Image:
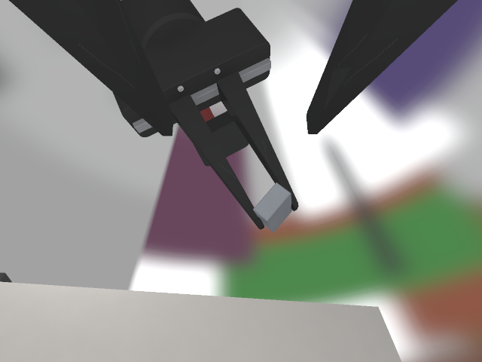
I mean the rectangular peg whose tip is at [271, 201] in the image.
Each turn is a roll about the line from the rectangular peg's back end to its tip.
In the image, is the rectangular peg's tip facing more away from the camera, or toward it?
toward
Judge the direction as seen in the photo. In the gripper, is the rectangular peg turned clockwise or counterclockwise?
counterclockwise
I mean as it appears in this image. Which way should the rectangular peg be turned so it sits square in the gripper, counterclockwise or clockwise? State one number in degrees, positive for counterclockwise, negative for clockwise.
-19
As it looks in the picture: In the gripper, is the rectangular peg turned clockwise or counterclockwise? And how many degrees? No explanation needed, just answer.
19° counterclockwise
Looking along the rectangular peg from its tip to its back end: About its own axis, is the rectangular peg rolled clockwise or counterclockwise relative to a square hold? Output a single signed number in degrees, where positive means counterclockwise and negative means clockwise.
19
